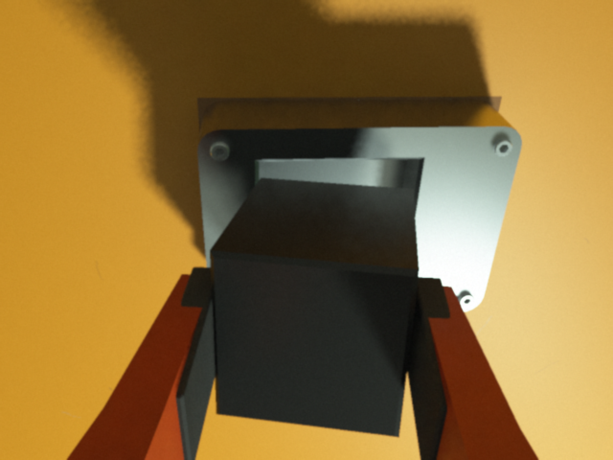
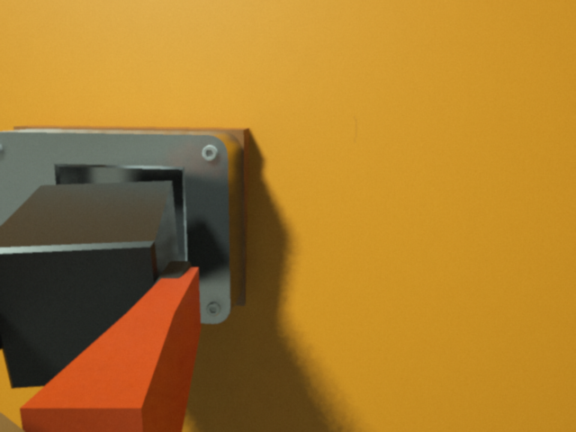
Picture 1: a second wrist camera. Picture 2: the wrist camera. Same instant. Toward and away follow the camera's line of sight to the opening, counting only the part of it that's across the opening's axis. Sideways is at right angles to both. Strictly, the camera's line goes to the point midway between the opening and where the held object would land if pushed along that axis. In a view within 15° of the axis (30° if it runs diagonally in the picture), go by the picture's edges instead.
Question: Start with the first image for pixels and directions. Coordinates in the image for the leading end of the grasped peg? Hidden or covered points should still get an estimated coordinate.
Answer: (332, 250)
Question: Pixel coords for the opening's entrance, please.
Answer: (336, 230)
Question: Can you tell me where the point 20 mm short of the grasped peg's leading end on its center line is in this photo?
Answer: (323, 287)
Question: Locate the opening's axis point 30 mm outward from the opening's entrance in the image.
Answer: (354, 301)
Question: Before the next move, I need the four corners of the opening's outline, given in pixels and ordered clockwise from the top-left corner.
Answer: (258, 163), (420, 160), (401, 286), (261, 292)
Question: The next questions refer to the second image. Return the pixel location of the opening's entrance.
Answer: (122, 231)
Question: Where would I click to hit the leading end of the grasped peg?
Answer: (115, 239)
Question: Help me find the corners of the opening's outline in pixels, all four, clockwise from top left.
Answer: (57, 166), (181, 169), (185, 295), (67, 289)
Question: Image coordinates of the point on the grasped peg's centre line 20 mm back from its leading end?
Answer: (102, 269)
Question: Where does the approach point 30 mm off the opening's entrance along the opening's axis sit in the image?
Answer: (74, 257)
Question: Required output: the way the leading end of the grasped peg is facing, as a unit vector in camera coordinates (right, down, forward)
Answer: [-0.11, -0.37, 0.92]
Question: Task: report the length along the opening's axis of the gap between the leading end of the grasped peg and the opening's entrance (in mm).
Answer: 9.7 mm
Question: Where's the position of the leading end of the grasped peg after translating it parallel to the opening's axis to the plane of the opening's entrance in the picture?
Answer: (128, 232)
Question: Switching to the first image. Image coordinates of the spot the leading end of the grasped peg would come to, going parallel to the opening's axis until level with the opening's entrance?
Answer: (327, 230)
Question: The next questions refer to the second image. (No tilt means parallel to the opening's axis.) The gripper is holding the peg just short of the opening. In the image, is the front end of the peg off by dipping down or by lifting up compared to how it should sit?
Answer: up
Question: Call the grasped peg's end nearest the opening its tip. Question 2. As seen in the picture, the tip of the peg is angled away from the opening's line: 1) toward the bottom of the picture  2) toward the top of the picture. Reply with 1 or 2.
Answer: 2
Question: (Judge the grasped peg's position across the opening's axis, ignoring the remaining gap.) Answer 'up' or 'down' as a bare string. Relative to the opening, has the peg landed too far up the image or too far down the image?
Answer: down
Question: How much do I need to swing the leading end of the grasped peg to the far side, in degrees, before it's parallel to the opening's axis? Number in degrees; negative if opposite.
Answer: -8
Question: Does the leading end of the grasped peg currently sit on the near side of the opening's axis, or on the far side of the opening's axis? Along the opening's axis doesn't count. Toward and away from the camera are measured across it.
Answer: near side
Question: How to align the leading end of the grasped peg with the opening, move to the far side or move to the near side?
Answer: far side
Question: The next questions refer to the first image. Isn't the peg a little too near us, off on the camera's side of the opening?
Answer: Yes
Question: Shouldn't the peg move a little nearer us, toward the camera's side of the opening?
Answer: No
